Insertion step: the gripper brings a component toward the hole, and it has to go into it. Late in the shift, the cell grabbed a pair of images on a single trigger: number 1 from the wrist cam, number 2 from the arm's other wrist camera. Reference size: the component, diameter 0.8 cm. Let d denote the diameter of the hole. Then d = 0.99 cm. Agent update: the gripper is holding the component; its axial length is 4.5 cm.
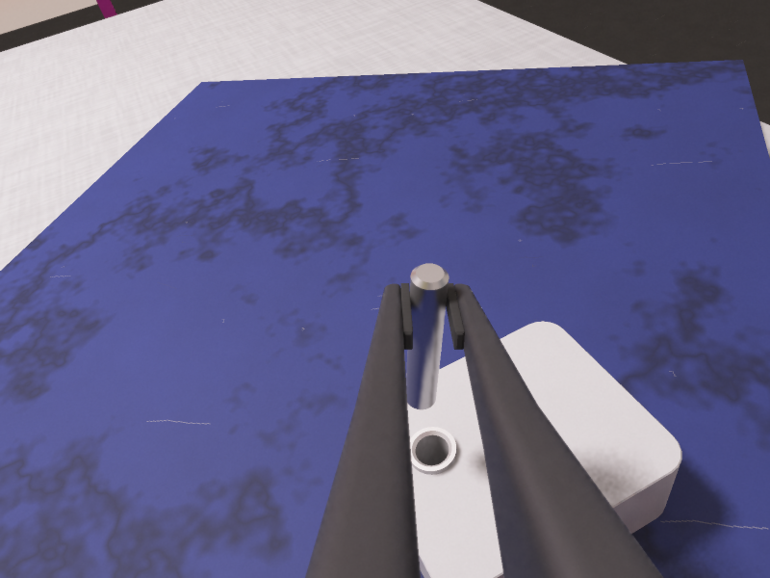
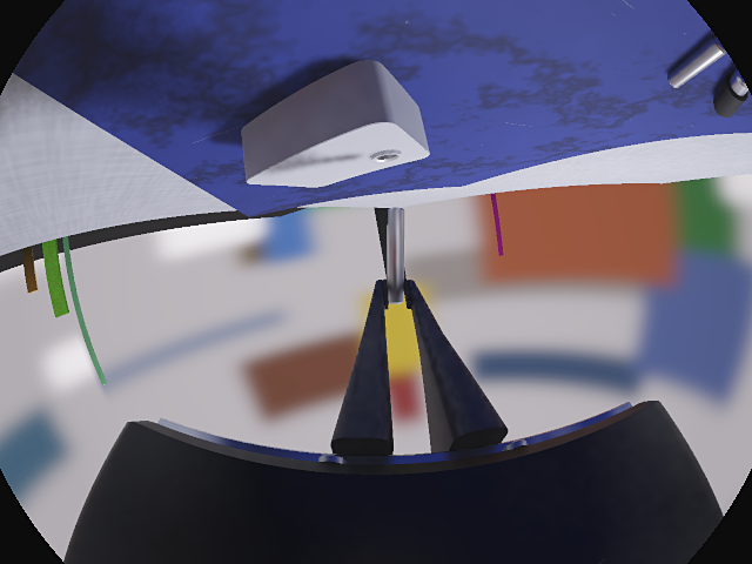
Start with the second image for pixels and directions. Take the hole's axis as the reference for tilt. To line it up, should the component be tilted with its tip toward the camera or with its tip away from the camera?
Tilt it 2° with its tip toward the camera.
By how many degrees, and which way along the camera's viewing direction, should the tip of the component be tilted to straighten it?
2° toward the camera
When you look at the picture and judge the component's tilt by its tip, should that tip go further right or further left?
The tip should go further left.
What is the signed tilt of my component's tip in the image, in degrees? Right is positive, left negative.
10°
